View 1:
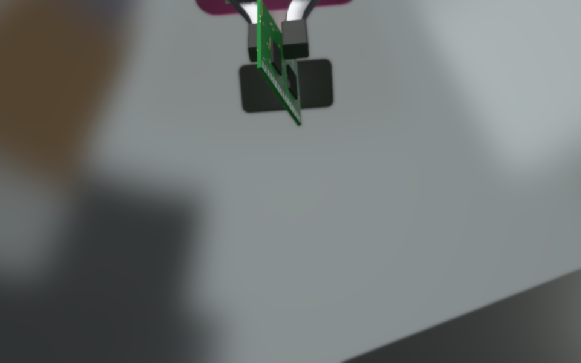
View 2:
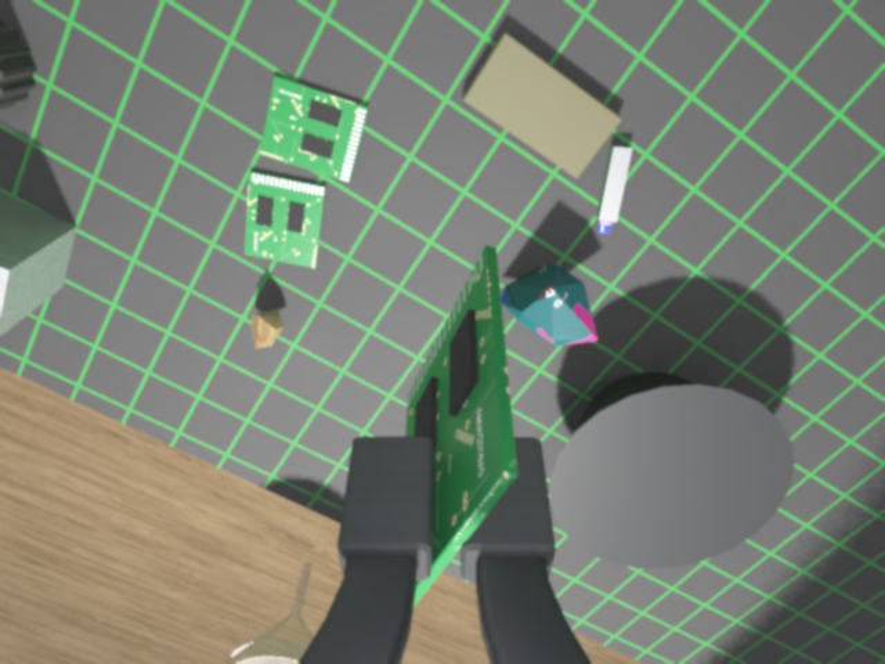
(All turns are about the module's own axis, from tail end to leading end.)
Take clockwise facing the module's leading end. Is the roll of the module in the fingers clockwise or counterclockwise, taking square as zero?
Counterclockwise

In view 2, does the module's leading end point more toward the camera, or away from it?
Away

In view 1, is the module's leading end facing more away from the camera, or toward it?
Toward
